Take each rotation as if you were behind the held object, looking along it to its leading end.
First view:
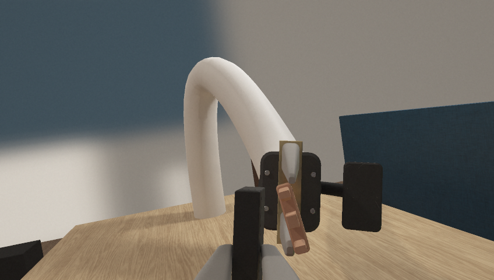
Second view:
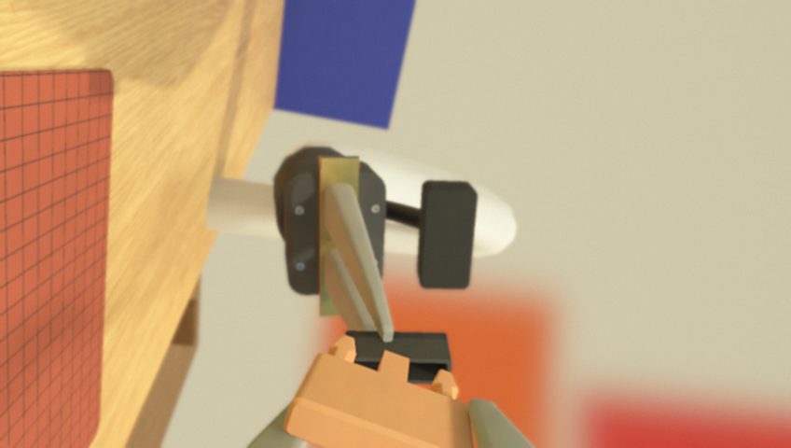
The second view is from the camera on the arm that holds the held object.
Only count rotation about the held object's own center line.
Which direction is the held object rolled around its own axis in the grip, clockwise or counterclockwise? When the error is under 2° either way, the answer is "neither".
Clockwise
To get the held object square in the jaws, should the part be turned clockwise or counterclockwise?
Counterclockwise
